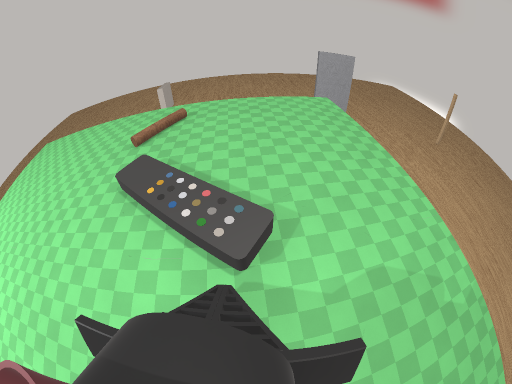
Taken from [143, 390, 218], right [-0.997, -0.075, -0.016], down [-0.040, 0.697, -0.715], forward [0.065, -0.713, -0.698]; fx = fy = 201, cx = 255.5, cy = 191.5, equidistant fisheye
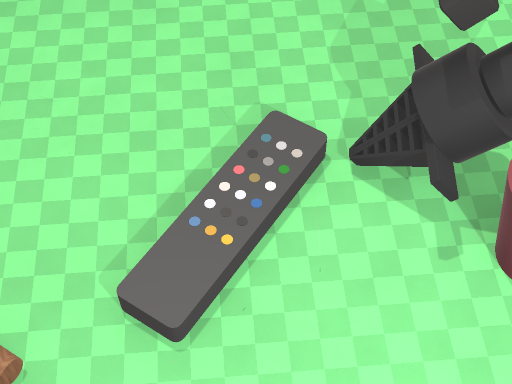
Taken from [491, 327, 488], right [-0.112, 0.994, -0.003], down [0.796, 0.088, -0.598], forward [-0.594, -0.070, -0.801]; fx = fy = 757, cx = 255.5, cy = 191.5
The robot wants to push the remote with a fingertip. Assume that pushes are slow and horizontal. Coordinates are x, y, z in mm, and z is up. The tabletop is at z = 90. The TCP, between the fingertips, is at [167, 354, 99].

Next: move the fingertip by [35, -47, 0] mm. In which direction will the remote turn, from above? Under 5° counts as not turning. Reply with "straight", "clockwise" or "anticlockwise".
anticlockwise

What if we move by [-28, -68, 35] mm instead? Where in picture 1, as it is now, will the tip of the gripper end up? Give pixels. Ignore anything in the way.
[276, 174]

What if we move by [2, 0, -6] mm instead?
[222, 293]

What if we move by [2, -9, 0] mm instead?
[222, 277]

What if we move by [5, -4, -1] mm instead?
[217, 284]
